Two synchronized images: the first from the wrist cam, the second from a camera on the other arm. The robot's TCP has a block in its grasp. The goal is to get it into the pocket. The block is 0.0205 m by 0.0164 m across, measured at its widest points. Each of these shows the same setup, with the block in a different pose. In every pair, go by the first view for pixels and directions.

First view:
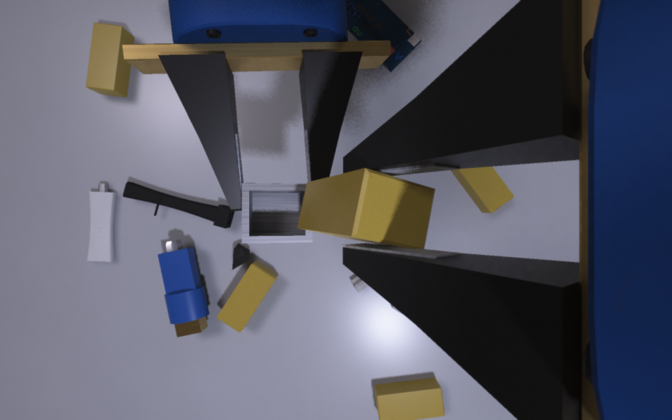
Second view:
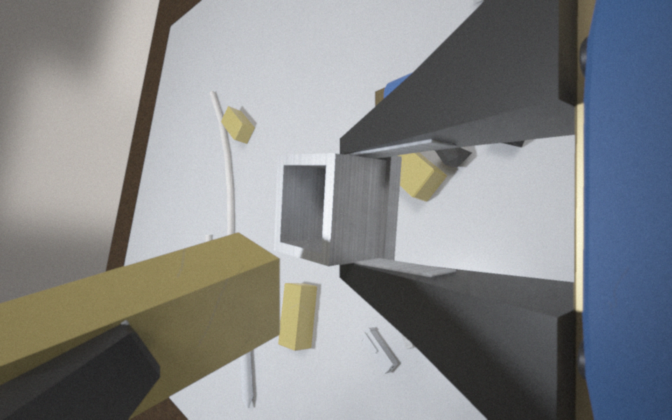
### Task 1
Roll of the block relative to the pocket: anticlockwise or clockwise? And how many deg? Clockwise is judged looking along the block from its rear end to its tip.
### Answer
13° clockwise

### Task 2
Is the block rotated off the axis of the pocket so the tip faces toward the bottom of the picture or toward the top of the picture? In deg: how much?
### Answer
0°
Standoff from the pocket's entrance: 11.6 mm

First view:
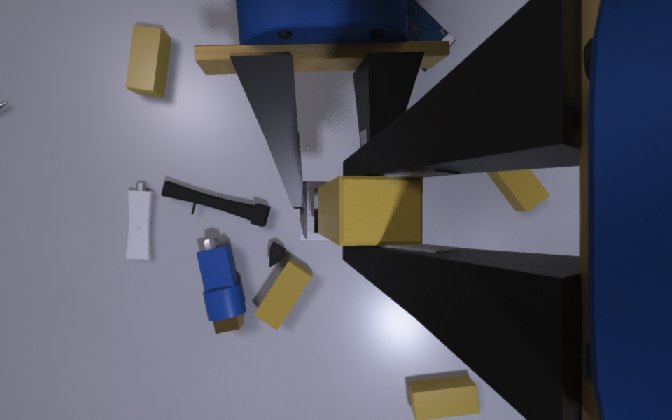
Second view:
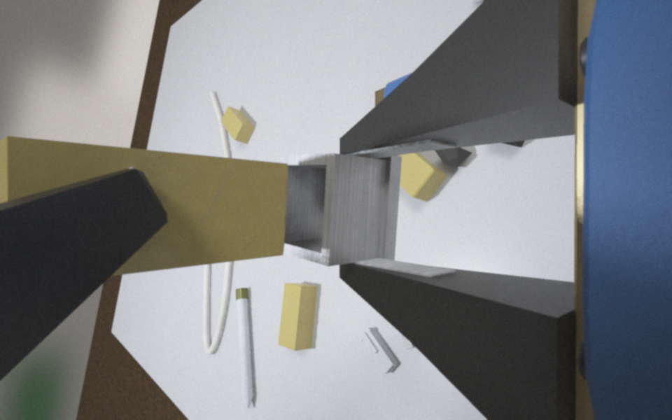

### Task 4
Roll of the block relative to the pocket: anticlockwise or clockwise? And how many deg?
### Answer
0°

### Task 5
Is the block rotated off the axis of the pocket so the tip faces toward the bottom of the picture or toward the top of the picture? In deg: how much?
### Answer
0°
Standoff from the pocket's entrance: 10.3 mm

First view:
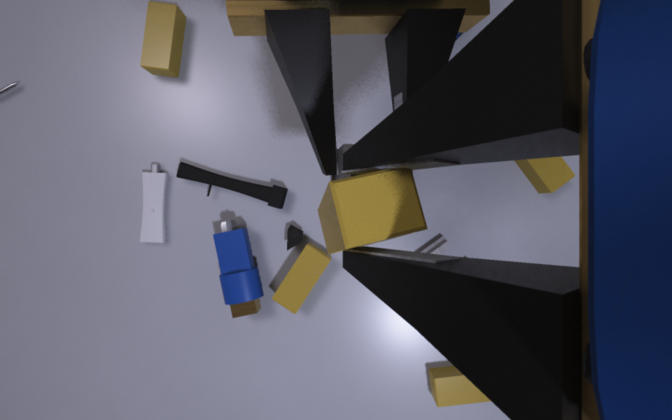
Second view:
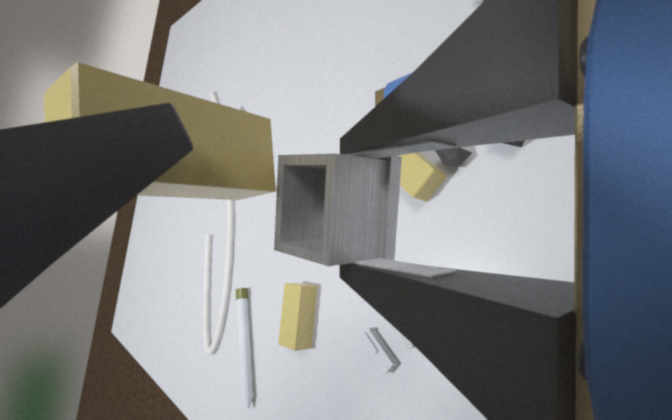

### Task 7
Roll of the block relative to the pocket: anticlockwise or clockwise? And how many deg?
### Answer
13° anticlockwise

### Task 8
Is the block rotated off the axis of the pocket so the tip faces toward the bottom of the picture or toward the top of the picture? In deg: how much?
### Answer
9° down
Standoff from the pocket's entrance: 2.3 mm

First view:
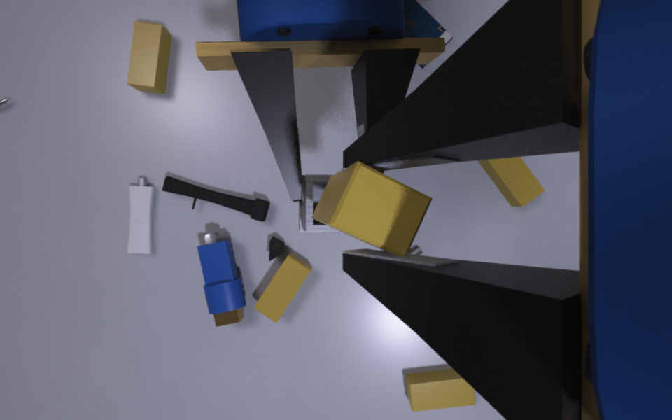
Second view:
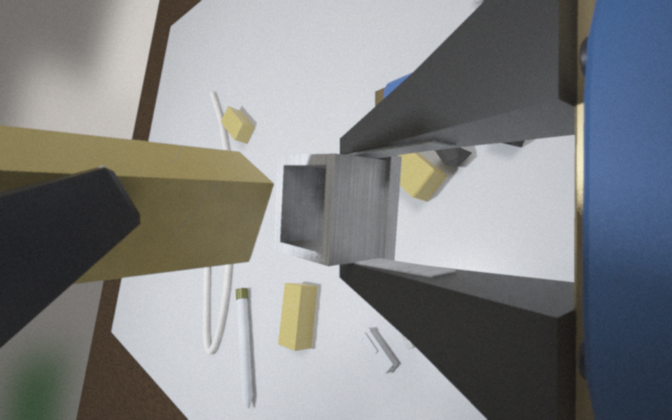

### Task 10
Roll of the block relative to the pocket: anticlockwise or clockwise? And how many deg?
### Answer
25° clockwise

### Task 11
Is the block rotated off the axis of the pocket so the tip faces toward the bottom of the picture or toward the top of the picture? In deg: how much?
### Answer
0°
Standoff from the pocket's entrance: 14.4 mm
